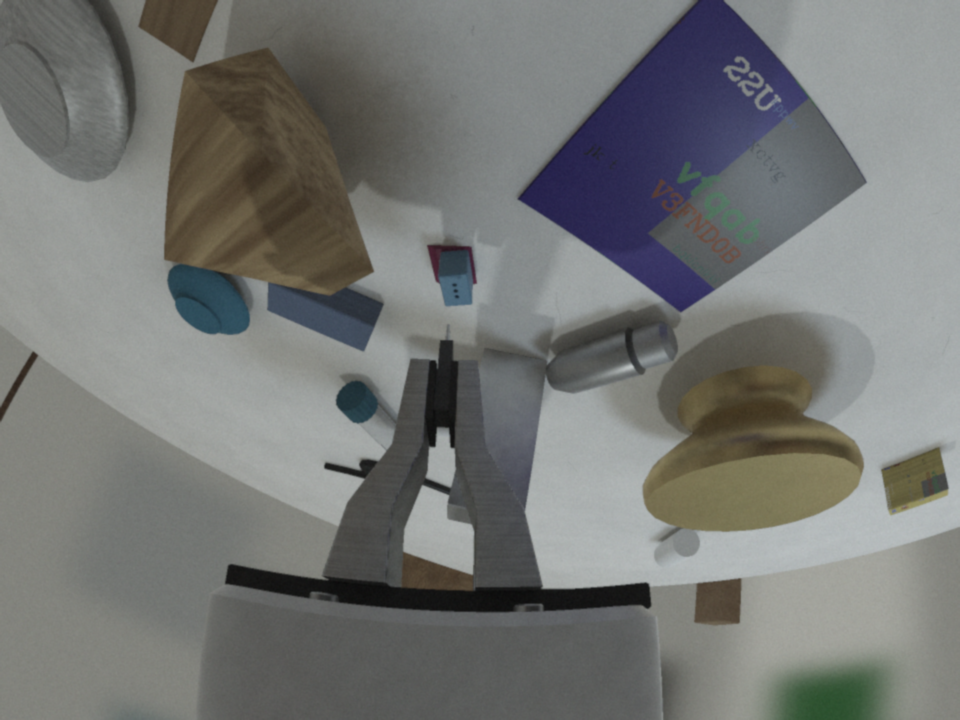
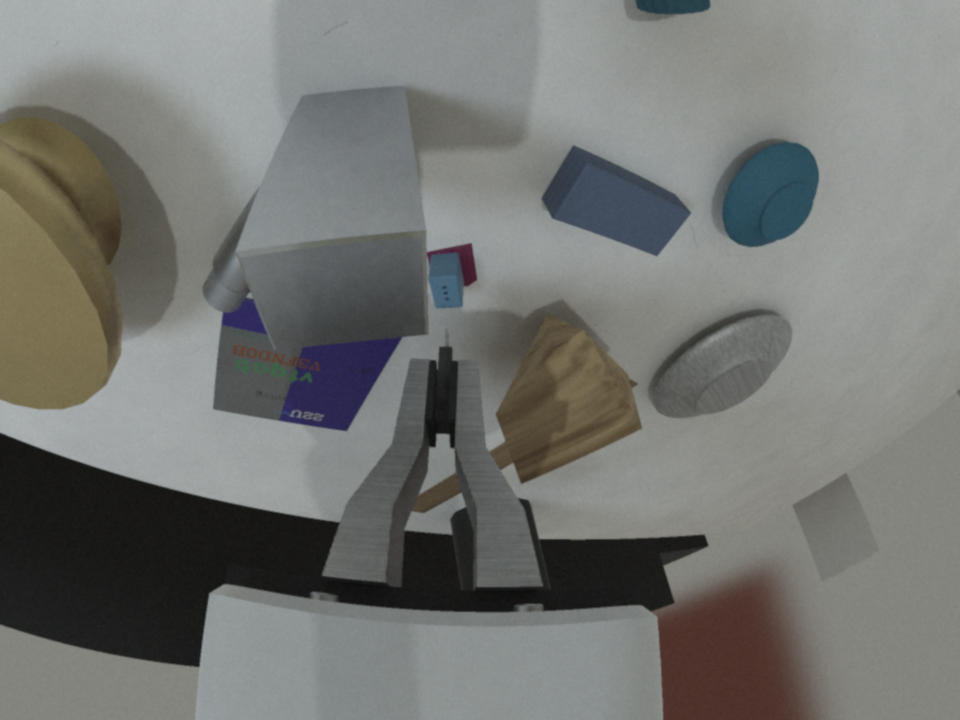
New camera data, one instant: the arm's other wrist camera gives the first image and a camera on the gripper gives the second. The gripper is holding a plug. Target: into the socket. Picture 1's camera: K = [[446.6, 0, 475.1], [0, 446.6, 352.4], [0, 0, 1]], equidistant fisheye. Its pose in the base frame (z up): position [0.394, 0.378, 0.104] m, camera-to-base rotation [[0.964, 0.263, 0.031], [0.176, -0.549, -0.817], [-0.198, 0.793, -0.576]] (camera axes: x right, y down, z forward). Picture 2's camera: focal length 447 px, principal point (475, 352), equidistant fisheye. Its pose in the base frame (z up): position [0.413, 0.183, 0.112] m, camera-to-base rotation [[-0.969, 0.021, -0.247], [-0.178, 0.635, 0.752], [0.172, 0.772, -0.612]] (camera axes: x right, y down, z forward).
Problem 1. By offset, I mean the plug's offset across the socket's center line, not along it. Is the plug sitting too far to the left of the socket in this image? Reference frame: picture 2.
No

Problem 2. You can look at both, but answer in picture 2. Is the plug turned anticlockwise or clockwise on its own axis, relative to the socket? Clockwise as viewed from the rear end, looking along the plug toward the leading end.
clockwise

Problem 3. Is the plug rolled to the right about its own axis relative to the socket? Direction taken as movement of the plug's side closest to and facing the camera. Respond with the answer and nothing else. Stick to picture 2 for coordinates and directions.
yes

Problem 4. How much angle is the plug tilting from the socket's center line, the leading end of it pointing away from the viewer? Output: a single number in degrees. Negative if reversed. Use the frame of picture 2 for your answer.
-2

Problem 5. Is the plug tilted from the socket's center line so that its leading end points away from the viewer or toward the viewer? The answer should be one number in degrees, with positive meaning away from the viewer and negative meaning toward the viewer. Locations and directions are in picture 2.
-2
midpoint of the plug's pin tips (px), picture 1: (448, 331)
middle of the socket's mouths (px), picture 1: (455, 291)
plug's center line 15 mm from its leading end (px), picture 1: (445, 373)
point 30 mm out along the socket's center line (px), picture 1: (451, 371)
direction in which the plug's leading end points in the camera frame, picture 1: [0.02, -0.77, 0.64]
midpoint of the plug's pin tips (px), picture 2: (447, 335)
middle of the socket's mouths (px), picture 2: (445, 293)
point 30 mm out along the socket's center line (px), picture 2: (439, 373)
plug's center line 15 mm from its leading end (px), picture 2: (444, 380)
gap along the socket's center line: 16.5 mm
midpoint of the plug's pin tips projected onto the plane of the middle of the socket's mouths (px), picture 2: (450, 294)
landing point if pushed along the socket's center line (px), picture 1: (451, 290)

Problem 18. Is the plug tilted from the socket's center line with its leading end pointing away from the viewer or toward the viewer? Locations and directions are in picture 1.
away
